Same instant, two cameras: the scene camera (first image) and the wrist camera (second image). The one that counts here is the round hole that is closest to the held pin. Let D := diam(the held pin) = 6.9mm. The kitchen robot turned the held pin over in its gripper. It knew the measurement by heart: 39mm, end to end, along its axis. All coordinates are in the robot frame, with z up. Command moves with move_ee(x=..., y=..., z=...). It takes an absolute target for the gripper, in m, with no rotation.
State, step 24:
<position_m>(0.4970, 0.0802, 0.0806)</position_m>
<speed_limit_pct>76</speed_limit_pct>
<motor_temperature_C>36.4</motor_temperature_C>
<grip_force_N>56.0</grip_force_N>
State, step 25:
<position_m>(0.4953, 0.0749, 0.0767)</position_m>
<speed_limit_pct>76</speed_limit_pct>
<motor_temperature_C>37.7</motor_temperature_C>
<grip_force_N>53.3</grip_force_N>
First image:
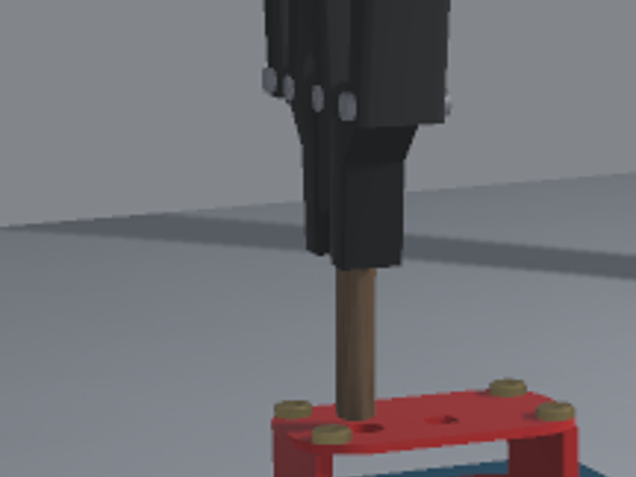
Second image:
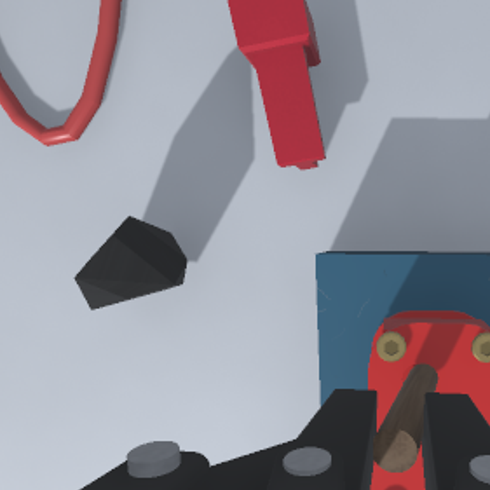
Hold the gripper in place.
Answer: move_ee(x=0.4953, y=0.0749, z=0.0767)

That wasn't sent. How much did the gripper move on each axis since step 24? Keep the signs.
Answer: (-0.0017, -0.0053, -0.0039)

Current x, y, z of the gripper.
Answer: (0.4953, 0.0749, 0.0767)
